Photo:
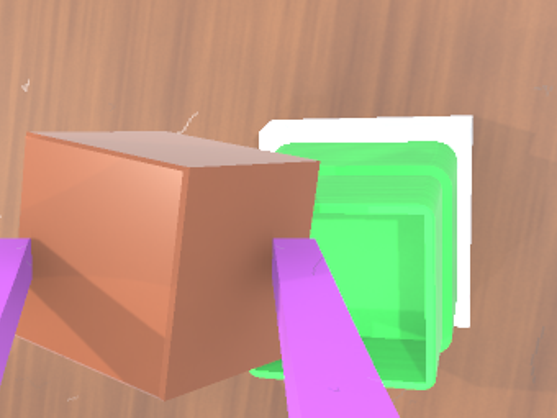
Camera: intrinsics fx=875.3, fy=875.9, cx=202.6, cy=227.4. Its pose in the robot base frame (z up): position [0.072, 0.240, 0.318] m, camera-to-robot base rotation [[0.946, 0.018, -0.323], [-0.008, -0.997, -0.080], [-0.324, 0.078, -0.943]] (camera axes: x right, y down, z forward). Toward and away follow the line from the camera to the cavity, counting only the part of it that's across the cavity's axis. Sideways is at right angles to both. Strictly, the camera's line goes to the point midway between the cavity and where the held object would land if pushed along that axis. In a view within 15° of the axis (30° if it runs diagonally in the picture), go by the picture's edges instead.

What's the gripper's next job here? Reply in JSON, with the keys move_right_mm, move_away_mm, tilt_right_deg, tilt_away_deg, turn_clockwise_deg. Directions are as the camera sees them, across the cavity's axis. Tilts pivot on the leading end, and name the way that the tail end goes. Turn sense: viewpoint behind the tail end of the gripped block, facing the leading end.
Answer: {"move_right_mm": 22.6, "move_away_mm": 5.3, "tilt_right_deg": 24, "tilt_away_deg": 1, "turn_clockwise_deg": -7}
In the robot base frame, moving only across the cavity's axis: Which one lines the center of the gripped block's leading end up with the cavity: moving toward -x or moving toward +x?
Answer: +x
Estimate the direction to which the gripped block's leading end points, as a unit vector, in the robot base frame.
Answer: [0.34, 0.02, -0.94]
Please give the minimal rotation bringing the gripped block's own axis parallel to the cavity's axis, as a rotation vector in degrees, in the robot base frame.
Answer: [13, 19, 5]
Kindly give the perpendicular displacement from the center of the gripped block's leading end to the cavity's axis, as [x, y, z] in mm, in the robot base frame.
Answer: [16.3, -16.0, -4.3]
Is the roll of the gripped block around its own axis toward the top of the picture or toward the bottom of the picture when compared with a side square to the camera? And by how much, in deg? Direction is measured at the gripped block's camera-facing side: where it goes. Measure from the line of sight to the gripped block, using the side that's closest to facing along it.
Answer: down, 20°
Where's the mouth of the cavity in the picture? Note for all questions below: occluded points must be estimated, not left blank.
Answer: (333, 297)
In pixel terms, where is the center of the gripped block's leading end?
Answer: (229, 237)
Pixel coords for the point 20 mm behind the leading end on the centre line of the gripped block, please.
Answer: (157, 249)
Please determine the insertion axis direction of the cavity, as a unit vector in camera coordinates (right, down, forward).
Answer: [0.31, -0.33, 0.89]
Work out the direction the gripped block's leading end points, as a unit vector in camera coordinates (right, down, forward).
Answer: [0.62, -0.09, 0.78]
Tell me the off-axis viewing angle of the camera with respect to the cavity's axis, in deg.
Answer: 26°
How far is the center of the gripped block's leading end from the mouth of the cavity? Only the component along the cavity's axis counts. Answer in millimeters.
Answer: 12.3 mm
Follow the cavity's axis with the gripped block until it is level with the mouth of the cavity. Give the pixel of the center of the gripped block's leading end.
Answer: (247, 216)
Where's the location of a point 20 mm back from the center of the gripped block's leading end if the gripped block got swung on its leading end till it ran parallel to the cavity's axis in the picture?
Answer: (194, 280)
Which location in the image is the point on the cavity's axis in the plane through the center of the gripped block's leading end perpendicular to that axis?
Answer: (321, 324)
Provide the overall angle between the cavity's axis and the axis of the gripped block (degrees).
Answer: 24°
